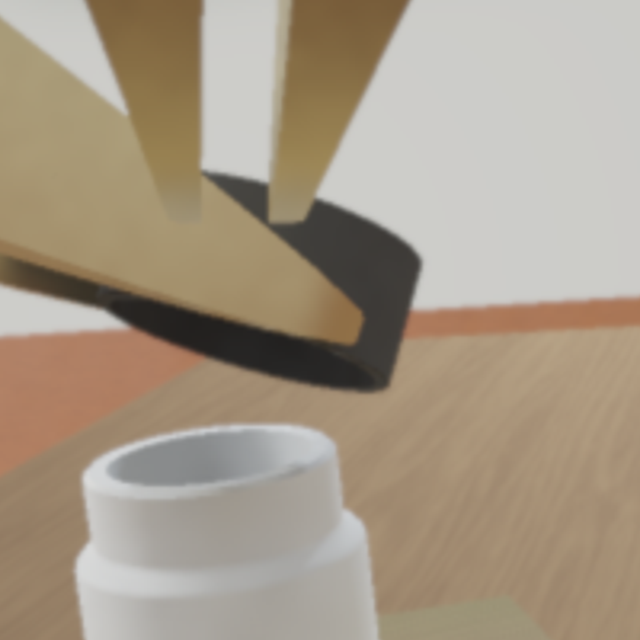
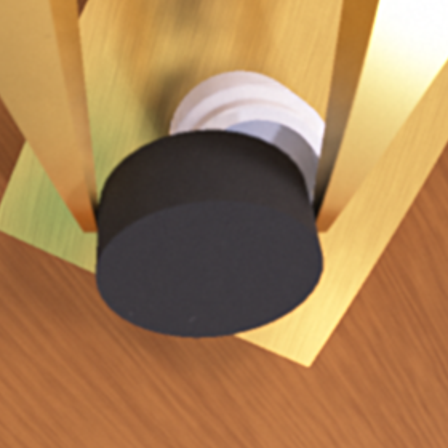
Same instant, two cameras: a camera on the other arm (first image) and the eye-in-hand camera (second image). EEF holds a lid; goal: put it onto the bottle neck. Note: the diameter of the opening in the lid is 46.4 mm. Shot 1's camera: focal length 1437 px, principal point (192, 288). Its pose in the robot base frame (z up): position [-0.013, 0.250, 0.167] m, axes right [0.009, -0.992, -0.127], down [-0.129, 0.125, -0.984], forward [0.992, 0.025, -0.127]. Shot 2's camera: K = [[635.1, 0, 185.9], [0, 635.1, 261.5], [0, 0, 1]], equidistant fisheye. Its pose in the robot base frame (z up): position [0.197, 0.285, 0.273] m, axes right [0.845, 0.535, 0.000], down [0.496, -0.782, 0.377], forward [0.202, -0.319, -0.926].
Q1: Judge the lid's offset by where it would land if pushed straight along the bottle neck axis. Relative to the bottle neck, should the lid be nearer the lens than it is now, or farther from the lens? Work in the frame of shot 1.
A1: Farther
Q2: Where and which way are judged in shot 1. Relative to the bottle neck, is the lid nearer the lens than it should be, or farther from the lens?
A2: Nearer
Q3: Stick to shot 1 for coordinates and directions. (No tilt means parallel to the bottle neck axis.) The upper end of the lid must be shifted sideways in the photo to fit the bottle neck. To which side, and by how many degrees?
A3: Left, 24°
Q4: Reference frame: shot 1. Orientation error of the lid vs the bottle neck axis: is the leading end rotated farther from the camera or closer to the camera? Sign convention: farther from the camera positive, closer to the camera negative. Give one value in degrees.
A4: -20
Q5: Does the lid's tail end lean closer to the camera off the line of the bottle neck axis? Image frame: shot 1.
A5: no
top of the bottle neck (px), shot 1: (208, 456)
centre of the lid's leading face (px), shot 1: (241, 345)
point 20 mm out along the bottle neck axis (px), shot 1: (194, 346)
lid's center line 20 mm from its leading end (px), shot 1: (274, 234)
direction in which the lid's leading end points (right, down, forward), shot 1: [-0.29, 0.94, -0.19]
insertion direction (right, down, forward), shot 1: [0.13, 0.98, 0.13]
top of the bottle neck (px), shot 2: (258, 185)
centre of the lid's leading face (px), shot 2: (204, 208)
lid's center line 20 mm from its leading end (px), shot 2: (210, 274)
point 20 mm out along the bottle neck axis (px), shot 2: (266, 207)
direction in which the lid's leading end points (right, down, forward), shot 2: [-0.05, -0.79, 0.61]
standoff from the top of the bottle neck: 21.4 mm
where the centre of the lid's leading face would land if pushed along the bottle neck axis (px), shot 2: (202, 185)
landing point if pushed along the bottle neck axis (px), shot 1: (256, 469)
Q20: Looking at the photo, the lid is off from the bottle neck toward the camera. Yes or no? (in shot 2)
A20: Yes
